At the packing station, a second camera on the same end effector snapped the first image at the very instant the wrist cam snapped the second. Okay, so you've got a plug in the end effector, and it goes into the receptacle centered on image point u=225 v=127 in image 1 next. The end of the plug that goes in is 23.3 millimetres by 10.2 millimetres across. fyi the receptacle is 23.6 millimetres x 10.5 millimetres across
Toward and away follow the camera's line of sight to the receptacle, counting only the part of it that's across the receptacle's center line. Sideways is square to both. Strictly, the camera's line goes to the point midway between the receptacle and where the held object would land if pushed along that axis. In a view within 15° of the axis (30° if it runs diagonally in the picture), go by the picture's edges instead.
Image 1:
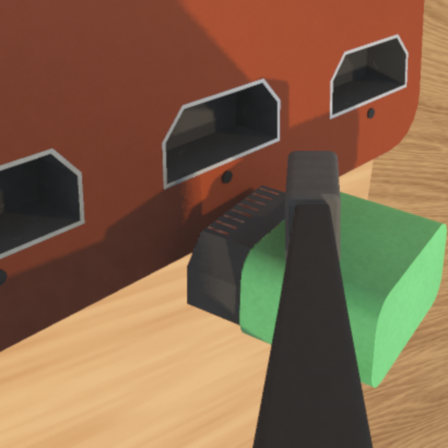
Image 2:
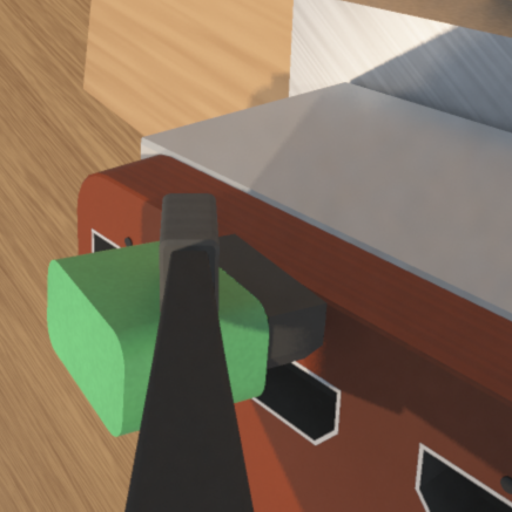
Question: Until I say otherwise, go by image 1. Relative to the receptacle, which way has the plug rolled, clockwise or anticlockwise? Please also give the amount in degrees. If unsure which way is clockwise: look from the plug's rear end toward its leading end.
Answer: 1° anticlockwise
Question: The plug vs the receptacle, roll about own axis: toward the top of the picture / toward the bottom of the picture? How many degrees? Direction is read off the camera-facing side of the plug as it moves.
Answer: 1° down
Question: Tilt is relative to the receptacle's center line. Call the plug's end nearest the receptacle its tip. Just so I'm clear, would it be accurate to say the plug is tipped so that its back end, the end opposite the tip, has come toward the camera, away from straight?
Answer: No
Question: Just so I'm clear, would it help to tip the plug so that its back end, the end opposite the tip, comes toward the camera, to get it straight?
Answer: Yes
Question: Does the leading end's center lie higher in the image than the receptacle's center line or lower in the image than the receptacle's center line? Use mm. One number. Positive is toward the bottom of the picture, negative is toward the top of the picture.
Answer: 14.7
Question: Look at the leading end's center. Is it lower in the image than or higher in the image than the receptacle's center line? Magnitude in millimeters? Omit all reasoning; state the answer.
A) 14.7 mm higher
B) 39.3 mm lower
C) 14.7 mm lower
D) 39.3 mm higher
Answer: C
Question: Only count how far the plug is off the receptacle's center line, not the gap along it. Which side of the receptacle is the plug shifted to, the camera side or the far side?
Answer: The far side, 7.8 mm.
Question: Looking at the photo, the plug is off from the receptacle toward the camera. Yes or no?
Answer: No
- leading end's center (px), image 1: (231, 235)
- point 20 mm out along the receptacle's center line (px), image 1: (328, 162)
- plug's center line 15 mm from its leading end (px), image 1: (317, 266)
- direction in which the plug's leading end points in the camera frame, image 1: [-0.88, -0.19, 0.44]
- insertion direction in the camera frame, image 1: [-0.77, -0.17, 0.62]
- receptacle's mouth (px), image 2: (276, 382)
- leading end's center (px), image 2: (275, 297)
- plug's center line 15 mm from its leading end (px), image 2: (183, 318)
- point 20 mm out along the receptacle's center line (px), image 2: (174, 439)
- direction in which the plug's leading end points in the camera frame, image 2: [0.88, -0.06, 0.47]
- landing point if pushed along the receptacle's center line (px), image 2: (289, 291)
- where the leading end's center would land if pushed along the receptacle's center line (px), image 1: (219, 229)
